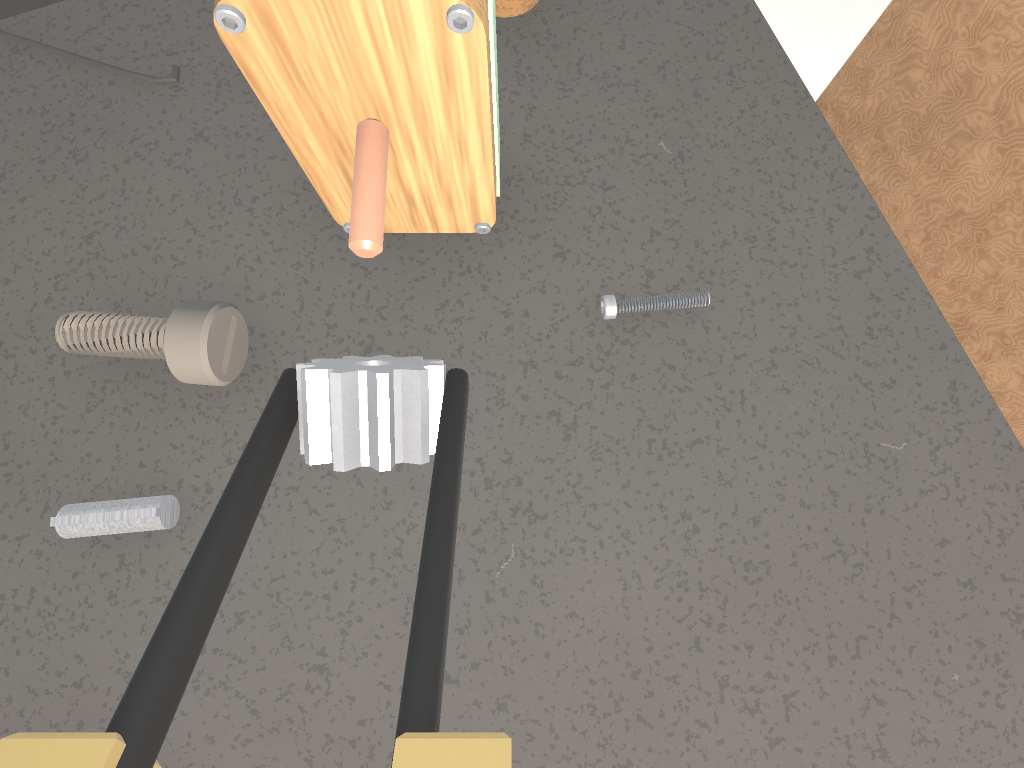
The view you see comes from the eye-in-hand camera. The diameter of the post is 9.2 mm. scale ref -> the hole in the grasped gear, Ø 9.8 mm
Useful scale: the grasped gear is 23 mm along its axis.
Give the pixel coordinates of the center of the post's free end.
(365, 253)
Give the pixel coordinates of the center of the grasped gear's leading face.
(373, 362)
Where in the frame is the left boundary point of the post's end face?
(354, 252)
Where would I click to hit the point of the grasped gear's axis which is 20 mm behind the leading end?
(375, 440)
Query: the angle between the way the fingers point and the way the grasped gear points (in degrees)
58 degrees
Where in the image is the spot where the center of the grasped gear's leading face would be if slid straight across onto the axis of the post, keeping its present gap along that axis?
(358, 367)
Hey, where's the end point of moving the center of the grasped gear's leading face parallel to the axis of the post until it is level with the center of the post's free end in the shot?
(380, 244)
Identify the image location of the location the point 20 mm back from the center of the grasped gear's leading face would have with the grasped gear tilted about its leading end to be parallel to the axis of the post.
(369, 442)
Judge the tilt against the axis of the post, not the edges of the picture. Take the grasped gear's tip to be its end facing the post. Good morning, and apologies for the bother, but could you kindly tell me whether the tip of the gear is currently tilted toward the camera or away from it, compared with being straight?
Toward
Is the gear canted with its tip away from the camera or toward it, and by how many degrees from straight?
Tip toward the camera, 21°
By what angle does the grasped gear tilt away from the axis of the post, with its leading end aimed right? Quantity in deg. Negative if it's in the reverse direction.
-5
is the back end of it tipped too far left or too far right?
right
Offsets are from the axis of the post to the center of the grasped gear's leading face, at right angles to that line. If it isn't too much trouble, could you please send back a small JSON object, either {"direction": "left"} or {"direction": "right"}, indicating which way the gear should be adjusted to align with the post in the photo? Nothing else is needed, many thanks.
{"direction": "left"}
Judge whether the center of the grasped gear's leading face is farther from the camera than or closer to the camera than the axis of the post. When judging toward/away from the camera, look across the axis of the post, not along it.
Closer
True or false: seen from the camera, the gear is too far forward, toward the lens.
True
